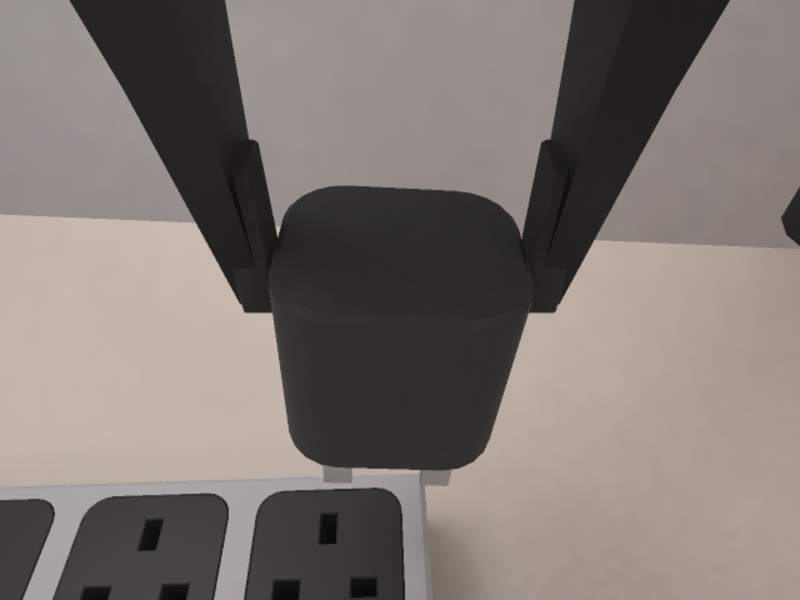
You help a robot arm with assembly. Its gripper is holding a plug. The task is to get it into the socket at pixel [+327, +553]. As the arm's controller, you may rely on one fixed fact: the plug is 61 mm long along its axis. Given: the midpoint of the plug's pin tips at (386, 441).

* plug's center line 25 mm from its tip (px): (392, 377)
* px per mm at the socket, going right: 3.4
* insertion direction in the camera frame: [0.00, 0.69, 0.72]
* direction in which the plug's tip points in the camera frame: [-0.06, 0.72, 0.69]
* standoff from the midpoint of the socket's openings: 48.9 mm
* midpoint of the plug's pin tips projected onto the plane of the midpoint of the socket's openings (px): (389, 522)
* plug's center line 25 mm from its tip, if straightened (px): (384, 381)
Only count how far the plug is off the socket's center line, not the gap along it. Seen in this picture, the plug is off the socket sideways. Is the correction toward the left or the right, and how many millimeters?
Toward the left, 19.8 mm
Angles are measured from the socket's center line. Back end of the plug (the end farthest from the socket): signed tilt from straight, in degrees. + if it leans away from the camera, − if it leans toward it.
2°
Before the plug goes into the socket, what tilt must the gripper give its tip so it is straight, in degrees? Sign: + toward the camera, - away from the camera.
-2°
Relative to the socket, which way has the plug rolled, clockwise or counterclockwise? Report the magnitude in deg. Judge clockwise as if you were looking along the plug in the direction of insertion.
2° clockwise
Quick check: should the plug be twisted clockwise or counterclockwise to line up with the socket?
counterclockwise
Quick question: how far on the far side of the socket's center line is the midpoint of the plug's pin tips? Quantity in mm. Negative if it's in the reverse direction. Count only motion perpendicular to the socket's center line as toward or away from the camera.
5.6
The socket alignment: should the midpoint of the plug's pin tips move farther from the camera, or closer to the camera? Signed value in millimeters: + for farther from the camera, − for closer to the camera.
-5.6
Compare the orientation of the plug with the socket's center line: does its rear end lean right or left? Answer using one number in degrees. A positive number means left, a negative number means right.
-4
